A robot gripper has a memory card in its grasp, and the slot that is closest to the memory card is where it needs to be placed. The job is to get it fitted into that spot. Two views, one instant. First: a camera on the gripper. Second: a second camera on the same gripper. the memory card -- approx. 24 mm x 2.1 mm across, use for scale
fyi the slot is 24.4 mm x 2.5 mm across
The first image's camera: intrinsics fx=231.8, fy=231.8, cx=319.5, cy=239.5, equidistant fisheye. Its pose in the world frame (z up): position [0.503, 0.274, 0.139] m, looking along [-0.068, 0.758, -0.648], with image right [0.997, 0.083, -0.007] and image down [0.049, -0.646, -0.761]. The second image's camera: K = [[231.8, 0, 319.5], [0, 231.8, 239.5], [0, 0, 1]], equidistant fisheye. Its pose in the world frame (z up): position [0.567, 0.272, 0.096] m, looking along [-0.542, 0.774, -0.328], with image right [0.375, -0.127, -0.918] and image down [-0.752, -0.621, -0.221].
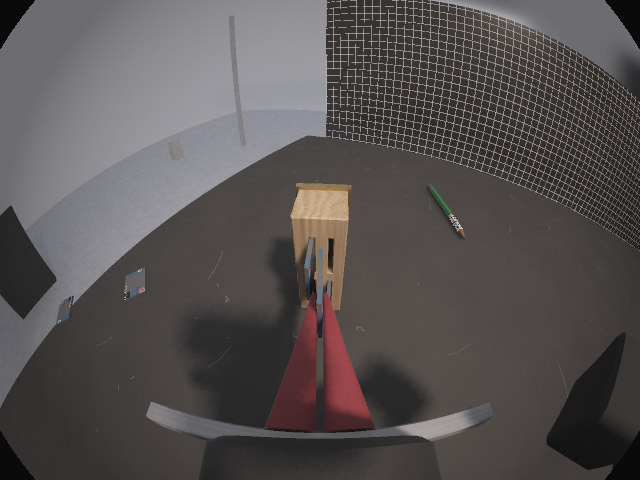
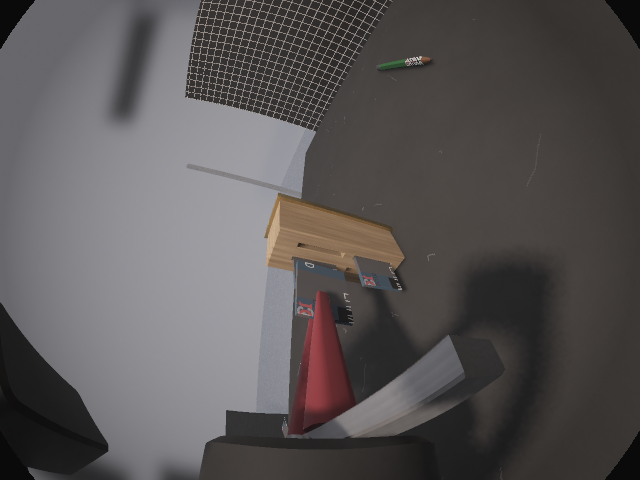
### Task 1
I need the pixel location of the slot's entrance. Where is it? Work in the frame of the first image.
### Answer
(330, 257)

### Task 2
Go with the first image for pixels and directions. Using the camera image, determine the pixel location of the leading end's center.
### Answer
(320, 268)

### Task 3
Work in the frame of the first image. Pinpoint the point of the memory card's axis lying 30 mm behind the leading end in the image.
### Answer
(319, 318)

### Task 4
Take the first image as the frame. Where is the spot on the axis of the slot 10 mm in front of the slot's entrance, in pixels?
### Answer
(329, 271)

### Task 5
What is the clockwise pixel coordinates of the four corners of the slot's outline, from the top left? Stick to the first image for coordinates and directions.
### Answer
(328, 238), (333, 239), (332, 273), (327, 272)

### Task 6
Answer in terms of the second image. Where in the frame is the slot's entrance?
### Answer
(321, 250)

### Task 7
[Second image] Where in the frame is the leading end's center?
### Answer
(320, 267)

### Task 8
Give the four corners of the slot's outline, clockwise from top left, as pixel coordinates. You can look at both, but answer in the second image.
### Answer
(299, 243), (343, 253), (341, 257), (297, 247)

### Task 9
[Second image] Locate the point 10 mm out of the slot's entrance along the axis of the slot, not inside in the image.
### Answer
(324, 264)

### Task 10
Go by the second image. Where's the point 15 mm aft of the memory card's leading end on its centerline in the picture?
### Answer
(322, 289)

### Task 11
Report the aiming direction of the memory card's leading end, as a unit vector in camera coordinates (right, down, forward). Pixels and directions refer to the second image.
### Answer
[-0.06, -0.55, 0.84]

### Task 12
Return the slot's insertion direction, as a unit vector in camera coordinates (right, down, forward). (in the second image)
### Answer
[-0.13, -0.62, 0.77]

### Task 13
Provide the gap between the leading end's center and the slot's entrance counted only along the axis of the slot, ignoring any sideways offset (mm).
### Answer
7.9 mm

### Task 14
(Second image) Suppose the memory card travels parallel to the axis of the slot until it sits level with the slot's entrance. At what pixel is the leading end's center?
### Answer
(318, 256)

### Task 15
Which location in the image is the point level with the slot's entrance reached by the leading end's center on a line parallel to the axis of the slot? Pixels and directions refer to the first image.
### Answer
(322, 256)

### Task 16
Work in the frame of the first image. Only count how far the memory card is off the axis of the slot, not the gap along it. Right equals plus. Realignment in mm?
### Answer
4.1 mm

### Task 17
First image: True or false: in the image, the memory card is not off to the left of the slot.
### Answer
False

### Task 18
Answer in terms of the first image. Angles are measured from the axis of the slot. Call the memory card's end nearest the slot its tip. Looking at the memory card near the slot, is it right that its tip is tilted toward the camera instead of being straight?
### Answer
No

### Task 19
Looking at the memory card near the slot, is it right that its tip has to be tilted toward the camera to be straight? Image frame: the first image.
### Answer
Yes

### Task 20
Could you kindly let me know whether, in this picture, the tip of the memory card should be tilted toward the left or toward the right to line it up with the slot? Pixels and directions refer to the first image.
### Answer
The tip should be tilted toward the right.

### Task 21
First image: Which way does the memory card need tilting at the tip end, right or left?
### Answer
Right

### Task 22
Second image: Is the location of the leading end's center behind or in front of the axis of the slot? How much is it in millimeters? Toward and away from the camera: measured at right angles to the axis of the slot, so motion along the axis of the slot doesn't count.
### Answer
Behind, 3.6 mm

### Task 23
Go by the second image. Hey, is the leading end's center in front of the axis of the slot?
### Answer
No
